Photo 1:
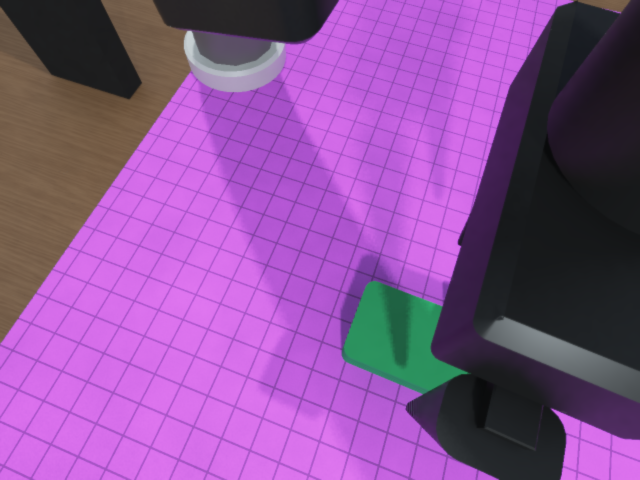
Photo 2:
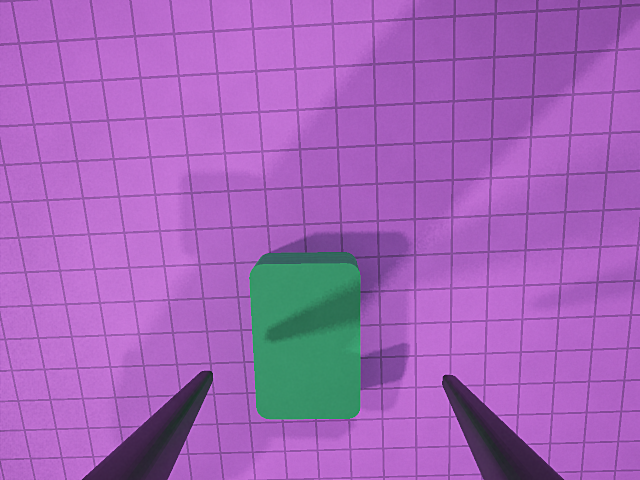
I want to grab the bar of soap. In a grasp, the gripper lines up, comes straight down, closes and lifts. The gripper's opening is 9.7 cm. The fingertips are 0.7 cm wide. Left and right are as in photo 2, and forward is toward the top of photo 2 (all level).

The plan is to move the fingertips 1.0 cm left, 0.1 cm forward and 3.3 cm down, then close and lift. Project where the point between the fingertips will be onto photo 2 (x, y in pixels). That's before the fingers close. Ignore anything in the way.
(308, 341)

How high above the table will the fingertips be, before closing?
1.2 cm

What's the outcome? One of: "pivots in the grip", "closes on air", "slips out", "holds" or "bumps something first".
holds
